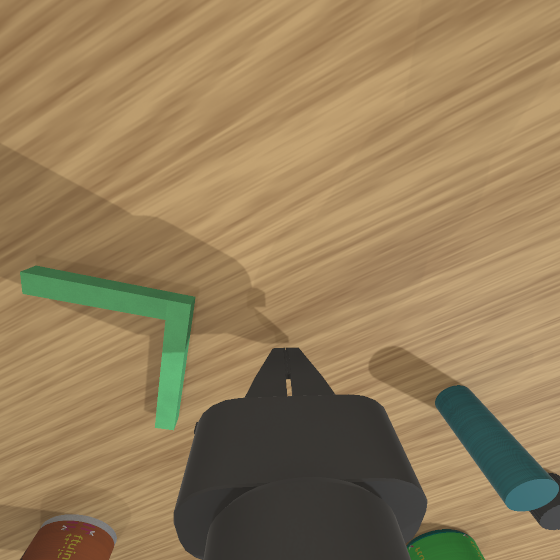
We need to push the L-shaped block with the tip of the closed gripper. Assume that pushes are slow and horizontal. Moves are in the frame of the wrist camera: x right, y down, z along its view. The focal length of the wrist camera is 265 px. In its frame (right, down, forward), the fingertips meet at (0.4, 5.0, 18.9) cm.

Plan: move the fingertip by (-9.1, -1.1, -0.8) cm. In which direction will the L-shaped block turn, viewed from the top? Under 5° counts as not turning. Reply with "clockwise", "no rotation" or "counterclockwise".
no rotation

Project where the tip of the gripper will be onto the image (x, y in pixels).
(152, 337)

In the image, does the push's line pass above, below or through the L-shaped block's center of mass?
Through it

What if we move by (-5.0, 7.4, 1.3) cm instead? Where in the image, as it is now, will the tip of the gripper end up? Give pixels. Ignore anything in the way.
(220, 442)

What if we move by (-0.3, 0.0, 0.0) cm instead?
(281, 349)

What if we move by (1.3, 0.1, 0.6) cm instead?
(302, 348)
